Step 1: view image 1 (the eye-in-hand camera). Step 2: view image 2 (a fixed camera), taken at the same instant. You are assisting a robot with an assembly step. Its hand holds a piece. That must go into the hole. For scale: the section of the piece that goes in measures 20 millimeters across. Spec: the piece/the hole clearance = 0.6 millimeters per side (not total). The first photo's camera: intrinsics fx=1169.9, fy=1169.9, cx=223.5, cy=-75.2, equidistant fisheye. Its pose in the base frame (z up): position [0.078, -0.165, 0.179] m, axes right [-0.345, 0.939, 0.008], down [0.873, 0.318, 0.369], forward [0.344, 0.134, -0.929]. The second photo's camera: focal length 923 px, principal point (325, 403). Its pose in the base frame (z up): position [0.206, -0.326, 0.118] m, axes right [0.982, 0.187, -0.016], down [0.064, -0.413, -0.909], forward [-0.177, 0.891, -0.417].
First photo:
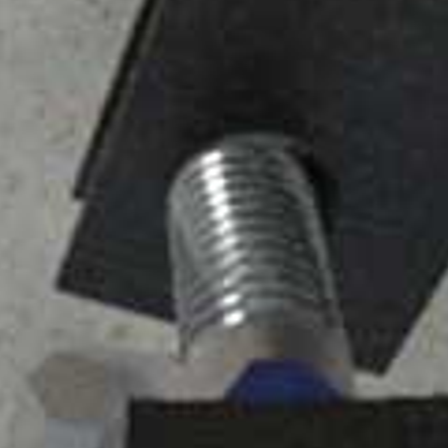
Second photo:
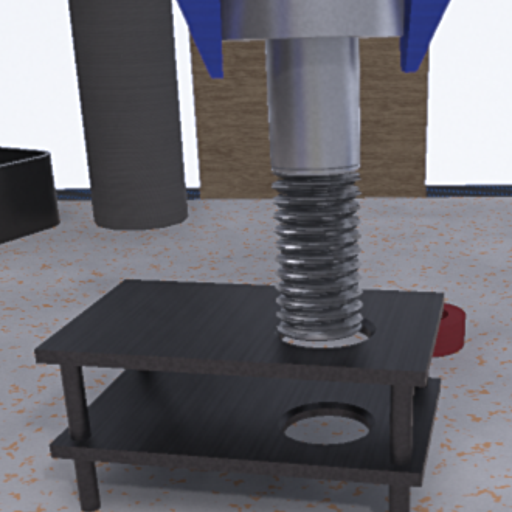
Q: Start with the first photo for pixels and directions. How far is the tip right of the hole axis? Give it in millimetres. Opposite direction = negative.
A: -2.2
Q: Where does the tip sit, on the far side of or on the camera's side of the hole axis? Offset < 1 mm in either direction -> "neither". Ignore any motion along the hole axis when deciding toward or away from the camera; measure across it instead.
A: Camera's side
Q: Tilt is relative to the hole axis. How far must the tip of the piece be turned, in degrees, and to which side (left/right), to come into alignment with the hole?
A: 3.8 degrees, right
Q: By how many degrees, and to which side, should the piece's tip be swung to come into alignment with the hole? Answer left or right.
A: 3.8 degrees, right
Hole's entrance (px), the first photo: (255, 203)
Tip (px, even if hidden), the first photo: (239, 197)
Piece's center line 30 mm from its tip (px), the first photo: (261, 340)
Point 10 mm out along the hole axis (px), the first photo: (257, 246)
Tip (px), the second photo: (320, 329)
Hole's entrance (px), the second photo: (325, 329)
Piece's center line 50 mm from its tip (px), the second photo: (313, 102)
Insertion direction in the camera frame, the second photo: [0.02, 0.91, 0.42]
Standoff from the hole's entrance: 0.8 mm
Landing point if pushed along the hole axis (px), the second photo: (320, 332)
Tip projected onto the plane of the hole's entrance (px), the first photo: (239, 194)
